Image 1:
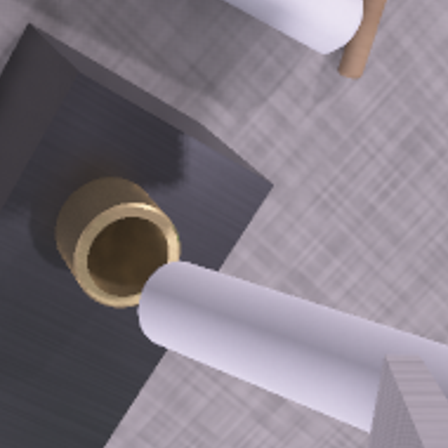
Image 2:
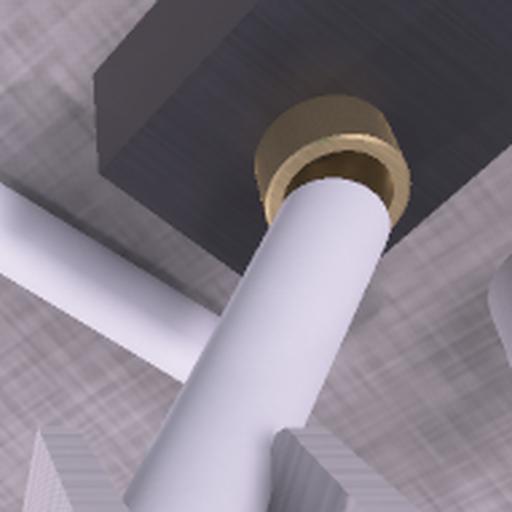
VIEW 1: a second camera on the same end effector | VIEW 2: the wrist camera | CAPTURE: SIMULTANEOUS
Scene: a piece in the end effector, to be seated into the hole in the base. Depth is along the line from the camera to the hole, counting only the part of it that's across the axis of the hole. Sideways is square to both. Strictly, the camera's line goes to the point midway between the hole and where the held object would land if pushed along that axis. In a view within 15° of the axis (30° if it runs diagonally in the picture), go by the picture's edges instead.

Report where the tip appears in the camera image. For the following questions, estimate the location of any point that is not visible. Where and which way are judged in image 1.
[165, 300]
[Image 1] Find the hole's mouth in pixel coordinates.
[128, 257]
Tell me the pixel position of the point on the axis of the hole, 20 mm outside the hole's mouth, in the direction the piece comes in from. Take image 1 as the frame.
[171, 315]
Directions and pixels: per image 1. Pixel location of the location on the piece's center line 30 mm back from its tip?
[324, 359]
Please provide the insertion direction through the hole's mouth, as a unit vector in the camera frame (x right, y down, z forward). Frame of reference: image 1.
[-0.22, -0.49, 0.84]
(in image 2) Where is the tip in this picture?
[336, 218]
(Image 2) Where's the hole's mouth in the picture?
[337, 198]
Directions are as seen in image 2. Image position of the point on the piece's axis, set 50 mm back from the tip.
[196, 498]
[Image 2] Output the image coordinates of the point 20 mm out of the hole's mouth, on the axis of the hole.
[366, 282]
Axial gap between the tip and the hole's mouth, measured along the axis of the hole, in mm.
10.4 mm
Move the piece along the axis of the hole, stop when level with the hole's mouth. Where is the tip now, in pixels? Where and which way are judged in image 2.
[322, 177]
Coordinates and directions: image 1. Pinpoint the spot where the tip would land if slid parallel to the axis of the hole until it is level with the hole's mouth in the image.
[143, 272]
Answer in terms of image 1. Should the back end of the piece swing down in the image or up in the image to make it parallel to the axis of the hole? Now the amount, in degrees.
down, 7.1°
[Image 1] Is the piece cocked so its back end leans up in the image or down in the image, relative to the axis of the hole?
up
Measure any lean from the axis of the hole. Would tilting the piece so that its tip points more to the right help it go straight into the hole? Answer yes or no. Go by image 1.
yes
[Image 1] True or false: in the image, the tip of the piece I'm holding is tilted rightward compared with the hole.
False
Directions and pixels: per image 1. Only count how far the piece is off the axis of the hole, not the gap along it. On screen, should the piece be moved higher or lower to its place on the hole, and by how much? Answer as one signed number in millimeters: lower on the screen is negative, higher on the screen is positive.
+2.4 mm
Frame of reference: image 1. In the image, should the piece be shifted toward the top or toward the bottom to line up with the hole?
Toward the top
